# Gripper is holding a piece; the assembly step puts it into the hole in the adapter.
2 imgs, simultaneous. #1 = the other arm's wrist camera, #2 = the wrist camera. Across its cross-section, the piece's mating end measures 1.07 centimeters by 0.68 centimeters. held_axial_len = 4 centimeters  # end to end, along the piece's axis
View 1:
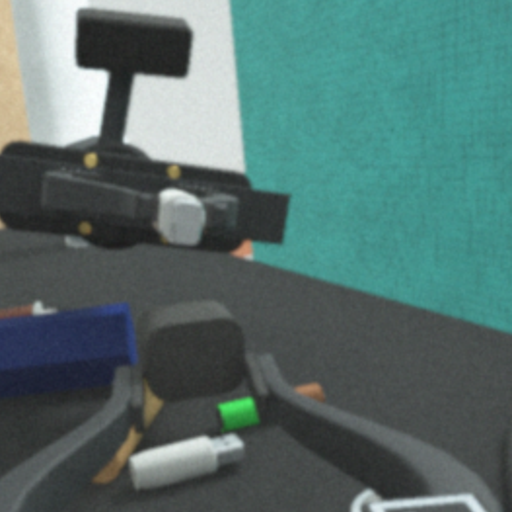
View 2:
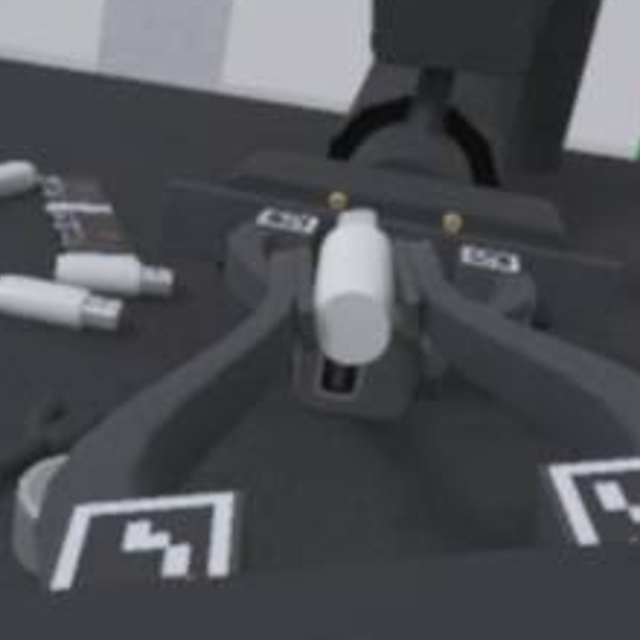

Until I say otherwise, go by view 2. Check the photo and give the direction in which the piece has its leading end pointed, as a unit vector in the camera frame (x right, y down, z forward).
[0.03, -0.35, 0.94]
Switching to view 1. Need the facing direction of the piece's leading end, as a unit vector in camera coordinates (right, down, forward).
[0.13, 0.29, -0.95]
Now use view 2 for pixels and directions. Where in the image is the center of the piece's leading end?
(358, 238)
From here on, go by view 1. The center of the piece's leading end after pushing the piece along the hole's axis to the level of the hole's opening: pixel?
(193, 227)
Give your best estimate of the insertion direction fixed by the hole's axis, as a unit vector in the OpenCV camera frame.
[0.21, 0.36, -0.91]
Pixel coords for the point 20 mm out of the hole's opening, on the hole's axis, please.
(179, 313)
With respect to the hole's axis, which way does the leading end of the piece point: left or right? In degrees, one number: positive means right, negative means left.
-4
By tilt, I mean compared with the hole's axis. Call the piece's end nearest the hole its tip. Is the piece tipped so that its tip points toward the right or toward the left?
Its tip points toward the left.
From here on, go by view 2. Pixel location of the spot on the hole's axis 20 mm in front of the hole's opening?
(345, 411)
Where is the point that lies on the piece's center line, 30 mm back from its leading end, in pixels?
(354, 302)
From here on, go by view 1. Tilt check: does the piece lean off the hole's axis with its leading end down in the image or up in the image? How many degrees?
Up, 4°
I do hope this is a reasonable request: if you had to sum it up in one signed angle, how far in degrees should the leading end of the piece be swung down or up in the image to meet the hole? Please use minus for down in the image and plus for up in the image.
-4°
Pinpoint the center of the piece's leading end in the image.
(188, 223)
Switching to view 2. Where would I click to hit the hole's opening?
(340, 368)
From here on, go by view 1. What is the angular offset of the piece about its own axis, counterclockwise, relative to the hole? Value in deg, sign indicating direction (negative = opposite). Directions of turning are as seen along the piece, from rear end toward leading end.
13
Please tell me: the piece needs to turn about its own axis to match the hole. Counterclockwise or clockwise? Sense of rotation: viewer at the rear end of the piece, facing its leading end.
Clockwise
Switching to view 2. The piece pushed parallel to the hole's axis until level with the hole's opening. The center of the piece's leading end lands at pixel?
(357, 230)
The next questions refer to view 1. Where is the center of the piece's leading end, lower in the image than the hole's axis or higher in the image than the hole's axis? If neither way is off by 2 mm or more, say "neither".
Higher
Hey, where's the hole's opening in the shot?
(195, 335)
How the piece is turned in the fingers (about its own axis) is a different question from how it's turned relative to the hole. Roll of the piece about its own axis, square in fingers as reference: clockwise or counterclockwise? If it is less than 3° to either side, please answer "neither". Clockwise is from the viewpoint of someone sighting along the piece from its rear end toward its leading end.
neither
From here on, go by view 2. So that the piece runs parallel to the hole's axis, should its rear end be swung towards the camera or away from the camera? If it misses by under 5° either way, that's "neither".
neither
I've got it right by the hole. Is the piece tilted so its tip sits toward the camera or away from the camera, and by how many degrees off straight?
Tip toward the camera, 3°
